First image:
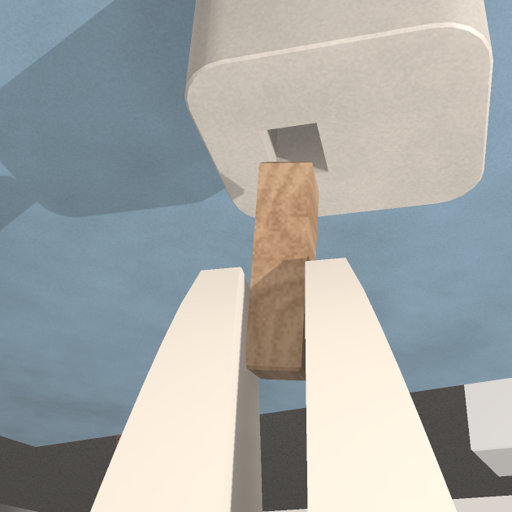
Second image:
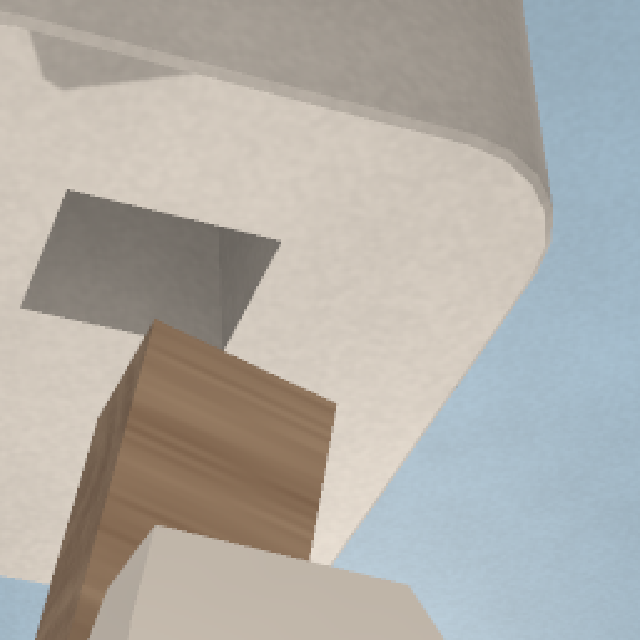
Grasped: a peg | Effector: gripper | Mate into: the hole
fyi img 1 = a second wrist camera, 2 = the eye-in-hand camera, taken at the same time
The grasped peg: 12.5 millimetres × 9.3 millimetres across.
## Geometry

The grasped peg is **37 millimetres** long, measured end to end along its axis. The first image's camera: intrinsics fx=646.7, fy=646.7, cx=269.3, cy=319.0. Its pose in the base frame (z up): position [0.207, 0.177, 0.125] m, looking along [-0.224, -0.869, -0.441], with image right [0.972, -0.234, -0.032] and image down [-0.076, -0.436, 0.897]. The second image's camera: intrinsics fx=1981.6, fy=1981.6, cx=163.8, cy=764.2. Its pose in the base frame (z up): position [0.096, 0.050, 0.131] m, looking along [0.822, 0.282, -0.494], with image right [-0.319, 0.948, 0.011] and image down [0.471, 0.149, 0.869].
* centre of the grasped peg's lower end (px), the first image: (290, 175)
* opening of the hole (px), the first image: (294, 152)
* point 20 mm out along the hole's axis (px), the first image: (293, 238)
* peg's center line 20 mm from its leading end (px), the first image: (284, 281)
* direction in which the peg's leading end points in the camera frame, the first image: [0.06, -0.97, 0.22]
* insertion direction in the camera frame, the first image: [0.03, -0.90, 0.44]
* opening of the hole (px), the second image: (148, 275)
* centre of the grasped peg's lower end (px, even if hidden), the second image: (216, 405)
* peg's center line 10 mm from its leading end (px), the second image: (191, 515)
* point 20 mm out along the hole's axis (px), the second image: (150, 525)
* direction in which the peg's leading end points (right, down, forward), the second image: [0.17, -0.77, 0.61]
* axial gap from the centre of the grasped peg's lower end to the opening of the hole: 9 mm
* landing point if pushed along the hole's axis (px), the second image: (213, 293)
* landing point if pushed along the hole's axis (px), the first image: (291, 136)
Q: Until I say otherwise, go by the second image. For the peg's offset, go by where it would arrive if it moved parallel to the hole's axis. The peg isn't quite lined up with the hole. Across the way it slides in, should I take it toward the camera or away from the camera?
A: toward
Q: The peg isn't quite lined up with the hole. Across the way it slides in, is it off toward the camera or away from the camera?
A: away
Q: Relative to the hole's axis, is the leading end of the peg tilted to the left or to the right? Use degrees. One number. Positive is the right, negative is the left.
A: 10
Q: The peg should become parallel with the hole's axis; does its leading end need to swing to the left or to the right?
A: left
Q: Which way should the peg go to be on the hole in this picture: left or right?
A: left
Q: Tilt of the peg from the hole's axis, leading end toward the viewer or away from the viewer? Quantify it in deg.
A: 9 degrees away
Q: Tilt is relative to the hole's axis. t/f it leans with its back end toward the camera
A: true
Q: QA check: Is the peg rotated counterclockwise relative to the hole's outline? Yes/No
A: No
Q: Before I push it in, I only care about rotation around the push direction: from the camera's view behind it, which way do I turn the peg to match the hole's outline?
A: Counterclockwise
